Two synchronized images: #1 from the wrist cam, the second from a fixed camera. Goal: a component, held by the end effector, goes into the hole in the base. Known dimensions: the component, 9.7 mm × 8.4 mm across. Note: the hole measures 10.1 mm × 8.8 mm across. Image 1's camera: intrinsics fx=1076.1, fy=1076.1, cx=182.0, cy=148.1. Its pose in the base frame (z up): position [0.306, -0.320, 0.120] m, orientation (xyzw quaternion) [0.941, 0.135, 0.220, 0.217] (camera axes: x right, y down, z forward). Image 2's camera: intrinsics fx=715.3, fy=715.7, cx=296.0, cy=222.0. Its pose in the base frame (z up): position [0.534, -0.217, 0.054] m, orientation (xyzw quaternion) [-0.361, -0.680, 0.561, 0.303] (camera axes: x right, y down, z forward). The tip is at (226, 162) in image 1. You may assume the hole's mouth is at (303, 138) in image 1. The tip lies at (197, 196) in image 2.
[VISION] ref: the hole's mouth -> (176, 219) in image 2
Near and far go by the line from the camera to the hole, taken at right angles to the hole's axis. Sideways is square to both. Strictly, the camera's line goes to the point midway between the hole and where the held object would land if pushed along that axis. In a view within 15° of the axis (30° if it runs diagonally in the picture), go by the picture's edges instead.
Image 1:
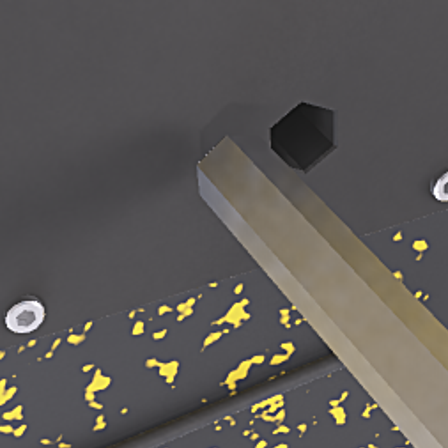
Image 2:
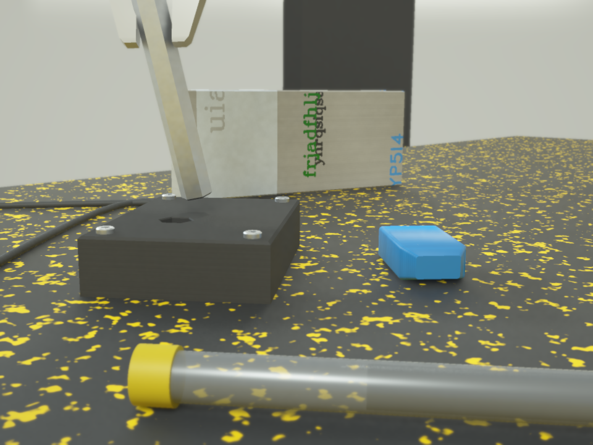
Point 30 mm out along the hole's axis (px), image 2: (173, 115)
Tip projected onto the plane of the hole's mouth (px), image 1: (209, 141)

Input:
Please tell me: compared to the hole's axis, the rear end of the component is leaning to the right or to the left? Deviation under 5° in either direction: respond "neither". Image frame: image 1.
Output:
neither

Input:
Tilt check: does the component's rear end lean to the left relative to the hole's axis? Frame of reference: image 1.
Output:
No

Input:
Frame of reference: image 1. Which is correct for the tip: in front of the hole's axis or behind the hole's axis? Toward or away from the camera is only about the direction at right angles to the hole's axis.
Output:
In front

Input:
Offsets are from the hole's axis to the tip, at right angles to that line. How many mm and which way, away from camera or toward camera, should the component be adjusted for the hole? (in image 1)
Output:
9 mm away from the camera.
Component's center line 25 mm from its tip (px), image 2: (177, 116)
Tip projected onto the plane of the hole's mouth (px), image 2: (197, 212)
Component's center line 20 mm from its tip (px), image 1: (327, 273)
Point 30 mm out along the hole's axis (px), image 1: (434, 273)

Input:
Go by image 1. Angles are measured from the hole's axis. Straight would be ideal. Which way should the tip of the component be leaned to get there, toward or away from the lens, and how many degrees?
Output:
Away from the lens, 13°
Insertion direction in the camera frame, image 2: [-0.01, 0.98, 0.19]
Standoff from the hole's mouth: 5 mm

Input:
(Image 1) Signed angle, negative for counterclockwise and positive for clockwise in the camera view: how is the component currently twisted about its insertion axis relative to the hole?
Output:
-5°

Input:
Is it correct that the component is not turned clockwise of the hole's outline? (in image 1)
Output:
Yes
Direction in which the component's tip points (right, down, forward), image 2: [0.19, 0.93, 0.30]

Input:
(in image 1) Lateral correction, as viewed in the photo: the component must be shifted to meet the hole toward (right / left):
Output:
Right

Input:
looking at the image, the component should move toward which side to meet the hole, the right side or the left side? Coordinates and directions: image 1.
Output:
the right side
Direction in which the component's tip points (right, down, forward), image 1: [-0.50, -0.57, 0.65]

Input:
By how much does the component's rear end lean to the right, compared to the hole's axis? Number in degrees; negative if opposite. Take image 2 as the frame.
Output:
-12

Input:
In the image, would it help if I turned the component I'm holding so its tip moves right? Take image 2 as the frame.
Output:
No
